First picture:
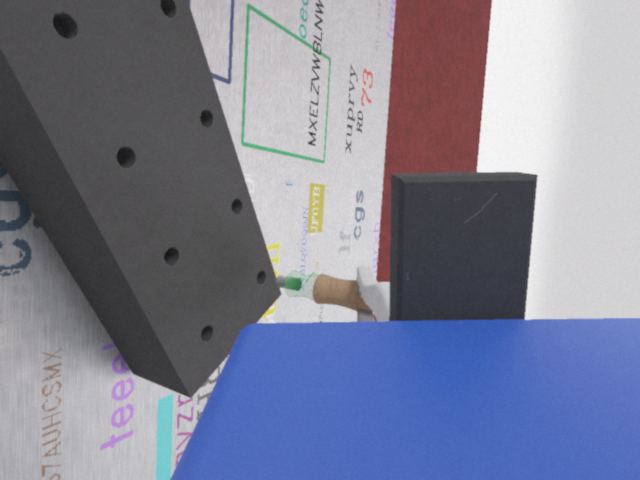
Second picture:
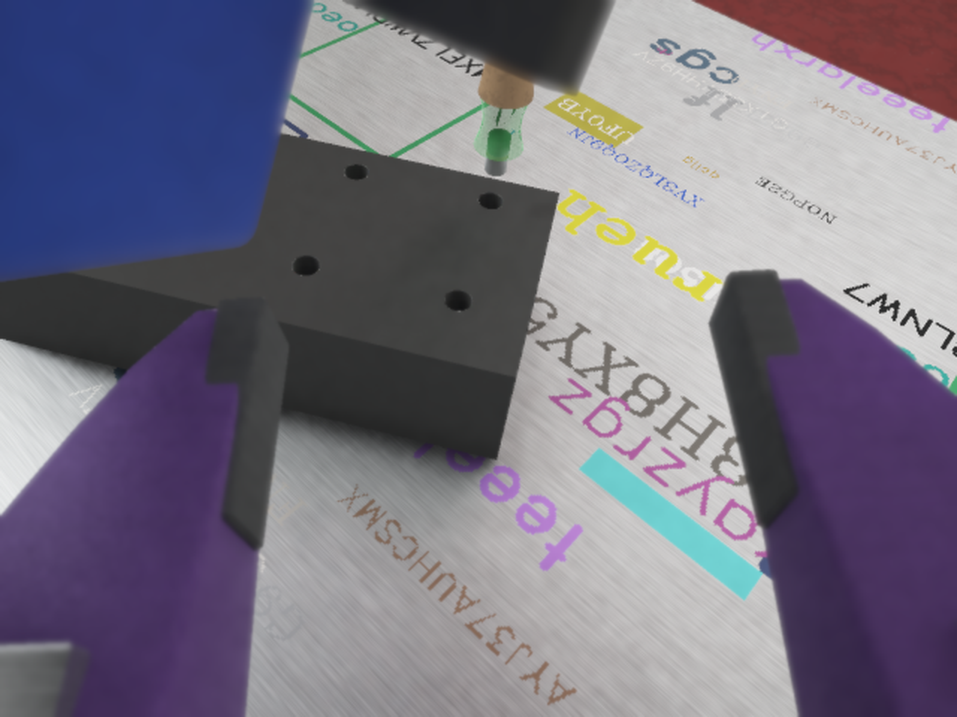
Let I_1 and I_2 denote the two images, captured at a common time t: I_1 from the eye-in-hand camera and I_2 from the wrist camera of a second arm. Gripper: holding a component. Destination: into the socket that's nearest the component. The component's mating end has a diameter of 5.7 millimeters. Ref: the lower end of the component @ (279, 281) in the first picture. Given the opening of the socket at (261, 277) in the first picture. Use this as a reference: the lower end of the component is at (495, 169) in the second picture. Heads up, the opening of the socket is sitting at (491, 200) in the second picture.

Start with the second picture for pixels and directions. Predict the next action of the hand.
It's lined up and straight, so guide it straight in.
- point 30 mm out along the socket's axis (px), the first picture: (316, 287)
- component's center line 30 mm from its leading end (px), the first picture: (337, 291)
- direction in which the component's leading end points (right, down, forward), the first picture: [-0.86, -0.09, 0.51]
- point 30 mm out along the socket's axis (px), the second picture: (504, 101)
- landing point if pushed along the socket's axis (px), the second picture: (491, 200)
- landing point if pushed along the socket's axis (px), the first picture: (261, 277)
